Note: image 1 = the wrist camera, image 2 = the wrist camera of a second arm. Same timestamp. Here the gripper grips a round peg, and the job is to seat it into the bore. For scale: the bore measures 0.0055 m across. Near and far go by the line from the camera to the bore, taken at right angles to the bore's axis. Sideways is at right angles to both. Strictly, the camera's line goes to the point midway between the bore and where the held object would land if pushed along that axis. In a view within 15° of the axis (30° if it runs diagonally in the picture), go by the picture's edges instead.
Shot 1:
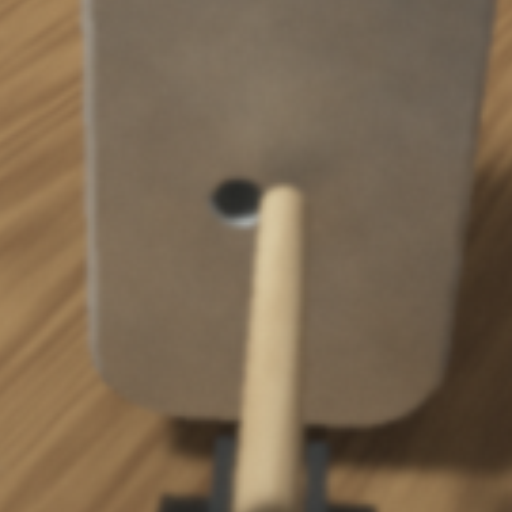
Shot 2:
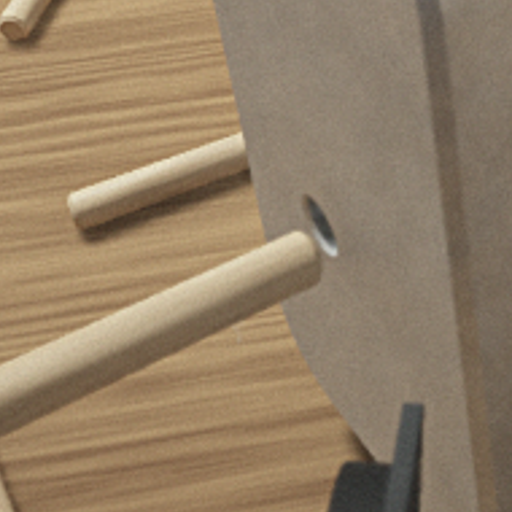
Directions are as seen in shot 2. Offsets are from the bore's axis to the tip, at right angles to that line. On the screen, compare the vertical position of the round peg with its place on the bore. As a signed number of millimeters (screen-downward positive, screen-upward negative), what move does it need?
-2.0 mm
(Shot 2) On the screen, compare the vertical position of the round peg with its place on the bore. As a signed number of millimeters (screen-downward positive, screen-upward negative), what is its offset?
+2.0 mm
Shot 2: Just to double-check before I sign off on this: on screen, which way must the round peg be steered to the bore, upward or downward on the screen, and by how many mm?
Upward, 2.0 mm
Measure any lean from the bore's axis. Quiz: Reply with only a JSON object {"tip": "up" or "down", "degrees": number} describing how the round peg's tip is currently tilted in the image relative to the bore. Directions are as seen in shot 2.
{"tip": "down", "degrees": 5}
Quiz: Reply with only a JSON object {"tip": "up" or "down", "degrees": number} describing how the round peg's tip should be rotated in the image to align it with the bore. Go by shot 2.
{"tip": "up", "degrees": 5}
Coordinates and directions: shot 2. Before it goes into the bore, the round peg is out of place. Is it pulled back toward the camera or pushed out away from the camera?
Pulled back
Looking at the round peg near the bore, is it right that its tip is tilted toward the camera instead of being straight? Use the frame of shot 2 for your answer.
No
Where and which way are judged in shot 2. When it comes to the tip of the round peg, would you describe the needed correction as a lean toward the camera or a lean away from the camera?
Toward
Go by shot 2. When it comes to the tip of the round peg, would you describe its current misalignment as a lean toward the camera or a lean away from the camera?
Away
